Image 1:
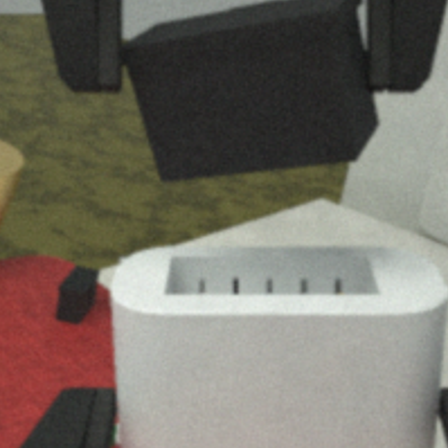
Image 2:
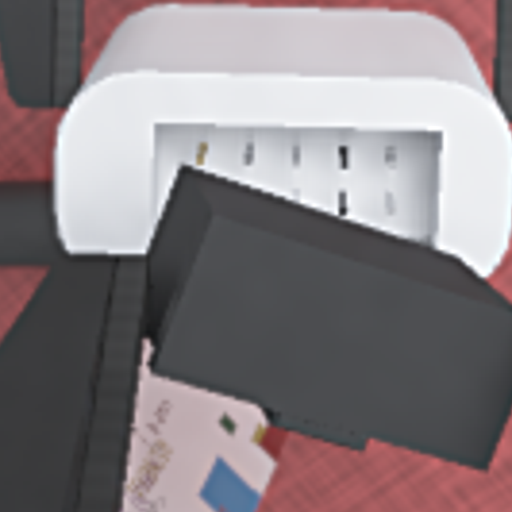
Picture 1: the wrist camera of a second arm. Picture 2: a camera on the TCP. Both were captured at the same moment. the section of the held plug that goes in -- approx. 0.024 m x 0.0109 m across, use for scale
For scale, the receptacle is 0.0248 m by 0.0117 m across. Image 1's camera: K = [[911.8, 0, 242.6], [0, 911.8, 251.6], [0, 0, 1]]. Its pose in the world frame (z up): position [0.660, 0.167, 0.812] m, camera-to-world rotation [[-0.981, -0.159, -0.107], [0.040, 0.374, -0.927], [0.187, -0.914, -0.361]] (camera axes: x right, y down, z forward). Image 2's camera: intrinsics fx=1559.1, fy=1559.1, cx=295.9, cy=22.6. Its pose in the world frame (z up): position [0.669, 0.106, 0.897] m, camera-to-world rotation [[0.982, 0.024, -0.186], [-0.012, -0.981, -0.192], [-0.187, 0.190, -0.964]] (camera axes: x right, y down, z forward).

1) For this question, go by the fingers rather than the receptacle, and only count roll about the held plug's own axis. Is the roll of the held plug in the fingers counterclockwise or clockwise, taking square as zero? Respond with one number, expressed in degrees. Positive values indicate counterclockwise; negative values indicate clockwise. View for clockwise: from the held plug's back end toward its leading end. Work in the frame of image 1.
-20

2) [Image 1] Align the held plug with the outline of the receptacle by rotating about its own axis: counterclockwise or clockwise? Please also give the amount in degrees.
Counterclockwise, 21°

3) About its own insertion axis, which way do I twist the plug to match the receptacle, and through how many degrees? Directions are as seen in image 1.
Counterclockwise, through 21 degrees.

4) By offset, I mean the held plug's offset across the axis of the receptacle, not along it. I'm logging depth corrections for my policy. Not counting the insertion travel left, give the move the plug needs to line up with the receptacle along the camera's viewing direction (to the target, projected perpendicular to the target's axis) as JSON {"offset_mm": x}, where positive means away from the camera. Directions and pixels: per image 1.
{"offset_mm": -2.2}

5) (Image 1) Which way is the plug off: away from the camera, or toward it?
away

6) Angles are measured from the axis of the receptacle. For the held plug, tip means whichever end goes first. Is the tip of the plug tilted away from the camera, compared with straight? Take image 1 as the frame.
Yes

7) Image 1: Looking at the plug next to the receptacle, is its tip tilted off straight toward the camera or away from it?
Its tip is tilted off away from the camera.

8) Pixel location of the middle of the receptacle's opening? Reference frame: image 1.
(270, 274)

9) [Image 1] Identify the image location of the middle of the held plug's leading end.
(270, 155)

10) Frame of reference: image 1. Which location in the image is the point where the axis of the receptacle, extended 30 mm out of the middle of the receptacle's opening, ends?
(273, 19)

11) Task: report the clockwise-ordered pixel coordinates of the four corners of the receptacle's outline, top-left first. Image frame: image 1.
(171, 256), (367, 256), (380, 295), (163, 295)

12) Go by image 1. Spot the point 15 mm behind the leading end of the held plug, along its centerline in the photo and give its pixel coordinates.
(239, 29)

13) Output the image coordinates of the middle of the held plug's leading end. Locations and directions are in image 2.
(296, 274)

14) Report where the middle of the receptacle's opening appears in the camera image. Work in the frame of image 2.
(296, 191)

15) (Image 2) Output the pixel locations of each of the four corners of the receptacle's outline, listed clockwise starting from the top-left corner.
(153, 122), (442, 130), (436, 260), (152, 252)

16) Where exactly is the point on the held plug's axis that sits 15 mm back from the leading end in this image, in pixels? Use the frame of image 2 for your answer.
(350, 341)

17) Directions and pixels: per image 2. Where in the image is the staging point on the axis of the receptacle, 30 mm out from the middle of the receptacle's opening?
(296, 324)

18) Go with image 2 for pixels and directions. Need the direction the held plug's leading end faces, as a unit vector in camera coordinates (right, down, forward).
[-0.24, -0.15, 0.96]

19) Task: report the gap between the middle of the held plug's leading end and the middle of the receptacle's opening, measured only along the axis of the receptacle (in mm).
14.2 mm

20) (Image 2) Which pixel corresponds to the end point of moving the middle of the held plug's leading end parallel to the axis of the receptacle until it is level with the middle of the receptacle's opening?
(296, 216)

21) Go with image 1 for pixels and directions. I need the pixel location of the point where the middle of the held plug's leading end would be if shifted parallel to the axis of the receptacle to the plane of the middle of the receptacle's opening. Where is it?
(269, 267)

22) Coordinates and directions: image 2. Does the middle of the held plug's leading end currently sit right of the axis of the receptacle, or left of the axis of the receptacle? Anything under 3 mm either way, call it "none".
none

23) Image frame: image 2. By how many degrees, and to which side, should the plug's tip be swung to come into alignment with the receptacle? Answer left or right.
14 degrees, right

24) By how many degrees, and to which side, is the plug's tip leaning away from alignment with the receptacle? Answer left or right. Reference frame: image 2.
14 degrees, left
